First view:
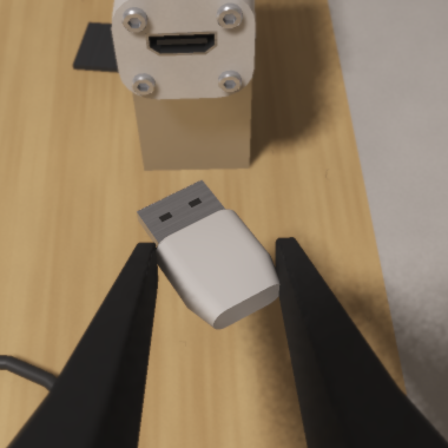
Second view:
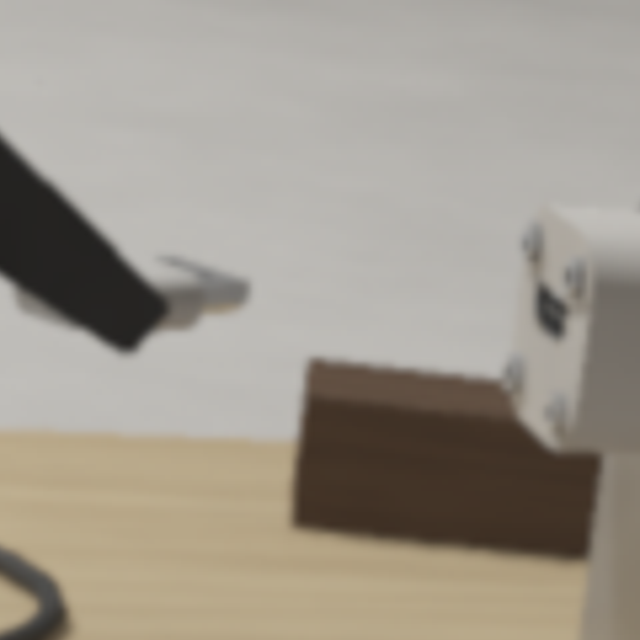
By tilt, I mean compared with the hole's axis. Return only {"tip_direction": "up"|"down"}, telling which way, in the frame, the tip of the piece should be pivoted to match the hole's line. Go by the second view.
{"tip_direction": "down"}
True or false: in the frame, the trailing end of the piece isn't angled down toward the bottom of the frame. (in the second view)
False
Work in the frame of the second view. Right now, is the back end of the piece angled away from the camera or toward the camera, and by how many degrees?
Toward the camera, 31 degrees
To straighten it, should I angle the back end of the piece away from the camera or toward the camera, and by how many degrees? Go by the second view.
Away from the camera, 31 degrees
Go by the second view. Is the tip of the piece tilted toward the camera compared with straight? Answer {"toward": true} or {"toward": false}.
{"toward": false}
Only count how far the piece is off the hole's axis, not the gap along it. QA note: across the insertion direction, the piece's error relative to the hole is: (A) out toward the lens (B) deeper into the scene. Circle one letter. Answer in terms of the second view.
B
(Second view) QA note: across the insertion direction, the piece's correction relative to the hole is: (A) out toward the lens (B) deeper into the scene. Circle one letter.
A
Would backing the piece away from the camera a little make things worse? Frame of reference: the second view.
Yes
